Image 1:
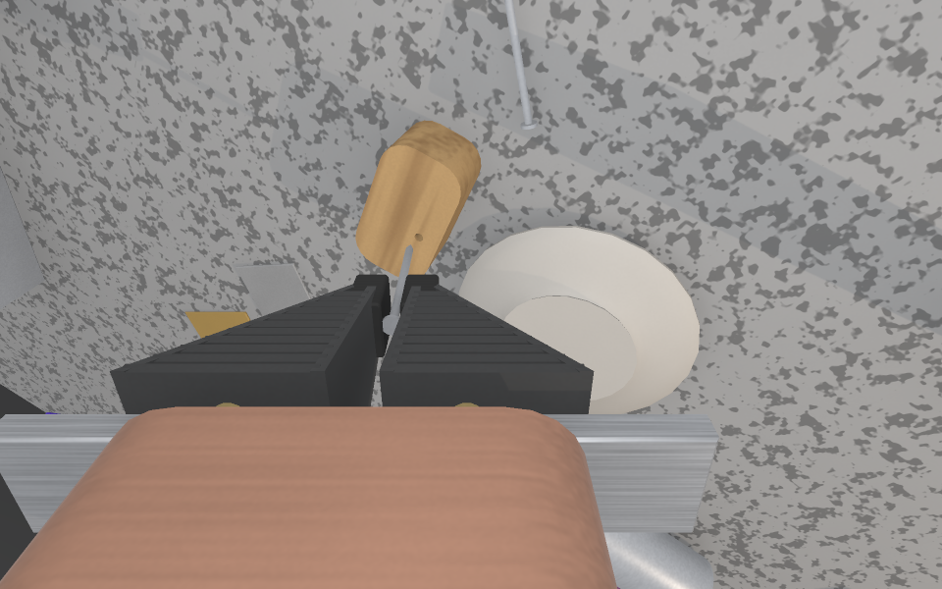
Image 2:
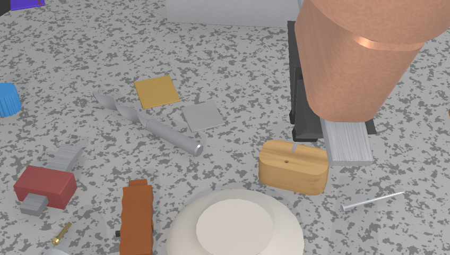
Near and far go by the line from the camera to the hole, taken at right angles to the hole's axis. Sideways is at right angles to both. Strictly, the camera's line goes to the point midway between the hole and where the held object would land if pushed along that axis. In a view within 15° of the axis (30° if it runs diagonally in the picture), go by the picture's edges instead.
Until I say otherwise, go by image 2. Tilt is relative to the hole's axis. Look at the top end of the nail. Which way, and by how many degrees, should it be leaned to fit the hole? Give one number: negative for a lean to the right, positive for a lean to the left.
+12°
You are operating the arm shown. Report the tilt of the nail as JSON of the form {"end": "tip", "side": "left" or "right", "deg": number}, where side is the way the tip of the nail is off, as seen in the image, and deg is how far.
{"end": "tip", "side": "left", "deg": 12}
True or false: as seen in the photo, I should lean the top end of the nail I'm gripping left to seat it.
True
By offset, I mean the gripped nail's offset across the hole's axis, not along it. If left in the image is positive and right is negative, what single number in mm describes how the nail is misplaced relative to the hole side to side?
-3.0 mm
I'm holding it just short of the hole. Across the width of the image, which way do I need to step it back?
To the left.
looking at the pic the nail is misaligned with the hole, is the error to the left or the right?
to the right
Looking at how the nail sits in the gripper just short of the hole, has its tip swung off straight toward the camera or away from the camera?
Its tip has swung 16° away from the camera.
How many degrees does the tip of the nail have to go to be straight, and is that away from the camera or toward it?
16°, toward the camera
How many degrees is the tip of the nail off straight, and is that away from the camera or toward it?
16°, away from the camera
